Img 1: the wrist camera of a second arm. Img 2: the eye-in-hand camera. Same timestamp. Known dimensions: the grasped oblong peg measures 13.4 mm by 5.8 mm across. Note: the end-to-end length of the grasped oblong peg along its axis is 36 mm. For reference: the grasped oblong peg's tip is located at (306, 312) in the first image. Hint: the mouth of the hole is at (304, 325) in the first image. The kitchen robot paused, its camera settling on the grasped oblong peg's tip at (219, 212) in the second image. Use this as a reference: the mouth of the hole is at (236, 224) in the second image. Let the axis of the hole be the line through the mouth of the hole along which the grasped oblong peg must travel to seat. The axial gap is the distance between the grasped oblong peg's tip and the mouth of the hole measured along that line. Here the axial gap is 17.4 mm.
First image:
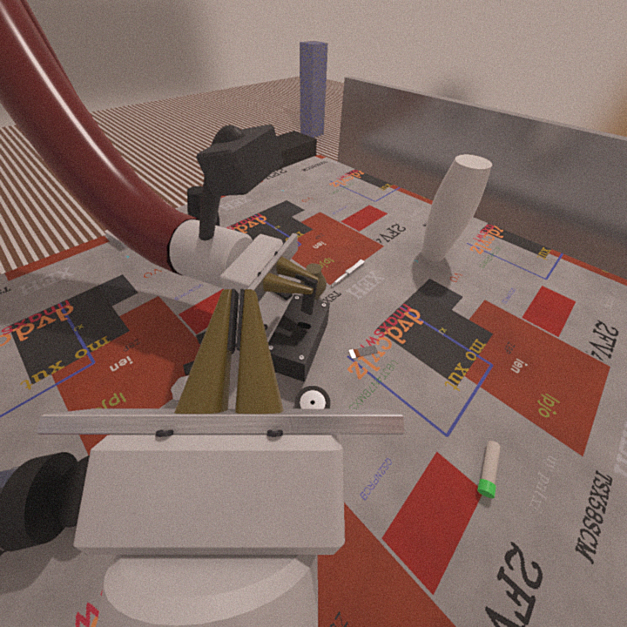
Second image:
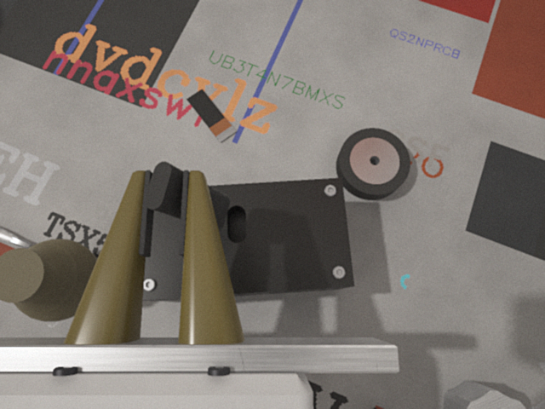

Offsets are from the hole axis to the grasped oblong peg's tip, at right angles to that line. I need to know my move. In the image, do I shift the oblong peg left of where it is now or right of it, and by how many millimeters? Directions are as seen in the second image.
Right of it, 4 mm

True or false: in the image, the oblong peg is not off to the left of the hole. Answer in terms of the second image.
False

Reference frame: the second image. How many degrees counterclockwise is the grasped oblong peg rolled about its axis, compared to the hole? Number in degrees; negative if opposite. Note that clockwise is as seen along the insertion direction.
-19.1

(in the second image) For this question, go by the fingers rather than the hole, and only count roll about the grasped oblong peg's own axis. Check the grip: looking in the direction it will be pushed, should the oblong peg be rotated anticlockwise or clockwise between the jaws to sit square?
It should be rotated anticlockwise between the jaws.

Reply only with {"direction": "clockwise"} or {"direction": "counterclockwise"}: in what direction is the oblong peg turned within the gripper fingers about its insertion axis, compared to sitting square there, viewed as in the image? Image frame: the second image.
{"direction": "clockwise"}

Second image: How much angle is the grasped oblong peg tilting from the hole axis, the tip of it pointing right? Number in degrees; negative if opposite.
19.5
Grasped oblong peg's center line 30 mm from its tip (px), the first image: (310, 285)
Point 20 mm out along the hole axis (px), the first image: (304, 313)
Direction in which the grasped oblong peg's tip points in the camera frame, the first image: [-0.14, 0.84, 0.52]
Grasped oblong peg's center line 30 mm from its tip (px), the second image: (170, 190)
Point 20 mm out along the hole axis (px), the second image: (231, 212)
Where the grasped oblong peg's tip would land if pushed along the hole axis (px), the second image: (225, 222)
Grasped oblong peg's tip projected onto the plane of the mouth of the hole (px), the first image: (306, 322)
